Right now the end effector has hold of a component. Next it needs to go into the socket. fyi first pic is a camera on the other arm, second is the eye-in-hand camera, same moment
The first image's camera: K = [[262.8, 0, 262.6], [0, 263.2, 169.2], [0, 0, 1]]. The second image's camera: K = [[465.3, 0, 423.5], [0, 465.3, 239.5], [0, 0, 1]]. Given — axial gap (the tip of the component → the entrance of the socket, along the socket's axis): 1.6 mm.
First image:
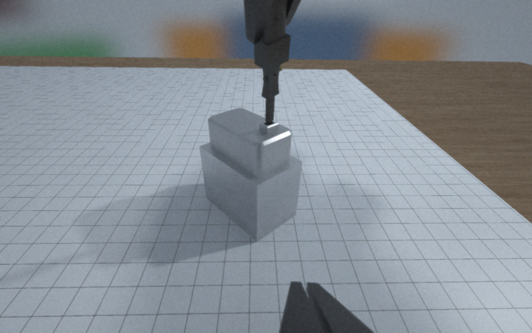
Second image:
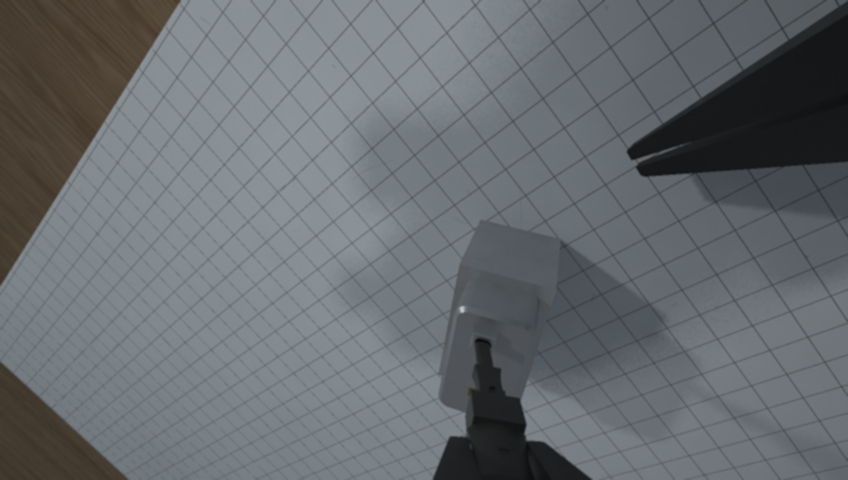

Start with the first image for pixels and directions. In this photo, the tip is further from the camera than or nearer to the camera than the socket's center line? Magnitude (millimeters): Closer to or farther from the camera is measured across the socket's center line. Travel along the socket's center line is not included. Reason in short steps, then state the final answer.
The first image: tip at (269, 120), socket at (269, 123)
The second image: tip at (482, 346), socket at (482, 343)
Let g be the gap along the axis, d the offset away from the first image's camera, and s the offset to the right in the first image
s ≈ 0.2 mm
In the first image it looks 1.4 mm out along the axis: 0.92 g + 0.4 d = 1.4
In the second image it looks 0.0 mm across the axis (right is positive): -0.68 d - 0.73 s = 0.0
Solving: g = 1.6 mm, d = -0.2 mm
Answer: 0.2 mm nearer

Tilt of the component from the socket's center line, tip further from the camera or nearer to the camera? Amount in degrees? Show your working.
If it were straight, the component would be seen about 67° from end-on
It's seen about 49° from end-on
Its tail end leans 67 - 49 = 18° nearer to the camera, so its tip points further from the camera
Answer: 18° further

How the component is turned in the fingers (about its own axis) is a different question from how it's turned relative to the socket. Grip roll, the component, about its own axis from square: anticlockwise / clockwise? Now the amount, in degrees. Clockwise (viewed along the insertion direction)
6° clockwise
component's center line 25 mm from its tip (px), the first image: (271, 76)
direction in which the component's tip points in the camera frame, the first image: [-0.01, 0.62, 0.79]
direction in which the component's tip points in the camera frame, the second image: [0.04, -0.26, 0.96]
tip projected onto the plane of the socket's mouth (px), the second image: (482, 343)
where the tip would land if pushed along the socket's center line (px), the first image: (269, 123)

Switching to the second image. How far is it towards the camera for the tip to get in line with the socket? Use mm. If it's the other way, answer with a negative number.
-0.2
